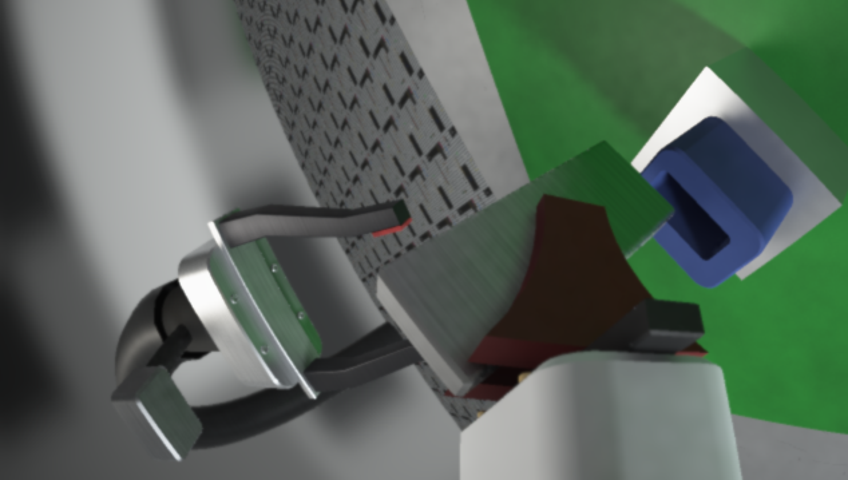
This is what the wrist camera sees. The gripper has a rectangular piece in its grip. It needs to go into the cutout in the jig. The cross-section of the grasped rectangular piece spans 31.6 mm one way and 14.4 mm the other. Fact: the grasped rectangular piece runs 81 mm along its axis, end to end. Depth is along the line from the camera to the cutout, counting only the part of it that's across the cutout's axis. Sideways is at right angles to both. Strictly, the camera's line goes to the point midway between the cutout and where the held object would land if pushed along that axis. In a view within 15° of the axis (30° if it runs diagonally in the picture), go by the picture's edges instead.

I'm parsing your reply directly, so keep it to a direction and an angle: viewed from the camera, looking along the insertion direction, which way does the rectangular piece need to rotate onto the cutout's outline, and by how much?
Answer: clockwise 1.9°

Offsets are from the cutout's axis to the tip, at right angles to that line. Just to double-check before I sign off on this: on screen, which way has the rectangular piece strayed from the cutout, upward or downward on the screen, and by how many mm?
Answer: Upward, 19 mm

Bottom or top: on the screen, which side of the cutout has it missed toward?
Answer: top

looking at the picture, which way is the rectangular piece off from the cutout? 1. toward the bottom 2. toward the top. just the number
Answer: 2
